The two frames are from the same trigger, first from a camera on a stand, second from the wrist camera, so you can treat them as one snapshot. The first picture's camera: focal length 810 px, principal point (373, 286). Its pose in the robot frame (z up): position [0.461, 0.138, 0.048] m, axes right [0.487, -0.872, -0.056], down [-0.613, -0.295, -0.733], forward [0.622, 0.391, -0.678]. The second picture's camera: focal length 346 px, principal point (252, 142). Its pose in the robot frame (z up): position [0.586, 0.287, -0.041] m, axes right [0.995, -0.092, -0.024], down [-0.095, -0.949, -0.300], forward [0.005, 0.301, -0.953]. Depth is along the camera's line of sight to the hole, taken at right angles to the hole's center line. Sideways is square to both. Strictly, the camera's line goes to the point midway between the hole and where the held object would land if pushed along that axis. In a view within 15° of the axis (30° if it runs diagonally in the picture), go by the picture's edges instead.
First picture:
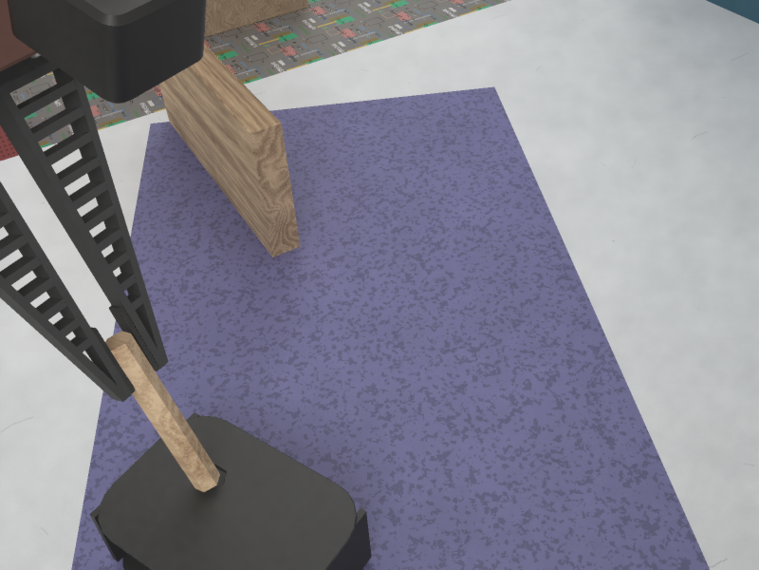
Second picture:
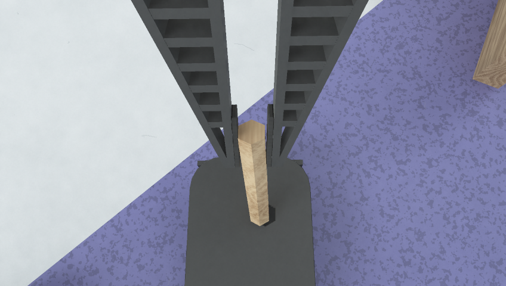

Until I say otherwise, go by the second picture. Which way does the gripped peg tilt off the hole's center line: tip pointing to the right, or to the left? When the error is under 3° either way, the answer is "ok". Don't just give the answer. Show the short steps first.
Tip at (259, 216)
50 mm back along its center line: (255, 169)
If it were straight, that would be at (259, 204)
The difference has a component of 4.0 px to the left
At about 2.37 px/mm, that's 4.0 / 2.37 = 1.7 mm
Its tail end leans asin(1.7 / 50) = 2° that way, so its tip points to the right
Final answer: ok
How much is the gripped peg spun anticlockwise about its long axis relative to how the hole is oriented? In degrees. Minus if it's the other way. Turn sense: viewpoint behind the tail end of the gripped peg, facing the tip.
0
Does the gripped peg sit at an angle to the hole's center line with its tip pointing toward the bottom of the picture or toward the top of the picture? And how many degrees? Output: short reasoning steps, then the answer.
Tip at (259, 216)
50 mm back along its center line: (255, 169)
If it were straight, that would be at (259, 204)
The difference has a component of 35.2 px toward the top of the picture
At about 2.34 px/mm, that's 35.2 / 2.34 = 15.0 mm
Its tail end leans asin(15.0 / 50) = 17° that way, so its tip points toward the bottom of the picture
Final answer: Down, 17°
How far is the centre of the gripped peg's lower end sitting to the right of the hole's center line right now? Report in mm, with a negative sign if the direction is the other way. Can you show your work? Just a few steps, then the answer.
Tip at (259, 216), hole at (265, 214)
Gap along the axis ≈ 1.8 mm
Pushed straight in, it lands at (259, 216)
Its miss has a component of 5.3 px to the left
Scale that way ≈ 1.8 px/mm
Offset = 5.3 / 1.8 = 2.9 mm
Final answer: -2.9
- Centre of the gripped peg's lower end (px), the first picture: (207, 481)
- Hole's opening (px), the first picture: (211, 477)
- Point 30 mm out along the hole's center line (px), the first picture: (196, 433)
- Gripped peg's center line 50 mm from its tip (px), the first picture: (151, 395)
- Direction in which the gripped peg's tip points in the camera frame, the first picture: [0.32, 0.78, 0.53]
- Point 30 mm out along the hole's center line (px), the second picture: (265, 207)
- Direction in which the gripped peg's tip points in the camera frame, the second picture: [0.06, 0.57, 0.82]
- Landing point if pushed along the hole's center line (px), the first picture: (208, 483)
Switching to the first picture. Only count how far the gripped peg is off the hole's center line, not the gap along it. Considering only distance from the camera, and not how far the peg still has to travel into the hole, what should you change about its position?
Move it farther from the camera
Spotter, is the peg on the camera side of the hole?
Yes
